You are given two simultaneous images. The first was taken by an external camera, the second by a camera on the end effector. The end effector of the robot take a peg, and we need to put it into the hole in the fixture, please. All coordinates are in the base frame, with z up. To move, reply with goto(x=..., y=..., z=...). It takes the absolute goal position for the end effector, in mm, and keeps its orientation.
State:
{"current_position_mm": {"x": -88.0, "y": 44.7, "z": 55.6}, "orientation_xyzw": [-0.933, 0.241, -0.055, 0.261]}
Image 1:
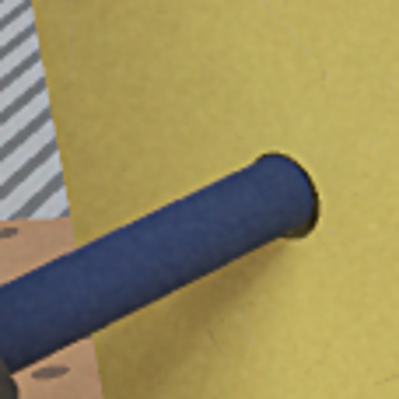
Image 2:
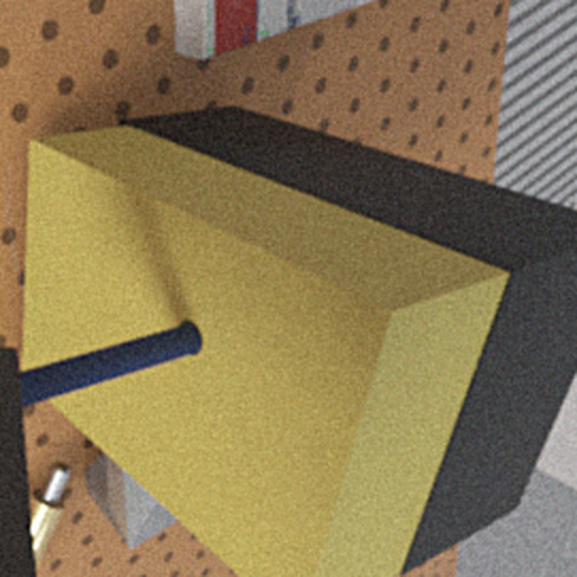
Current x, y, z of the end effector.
{"x": -88.0, "y": 44.7, "z": 55.6}
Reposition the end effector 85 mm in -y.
goto(x=-88.0, y=-40.3, z=55.6)
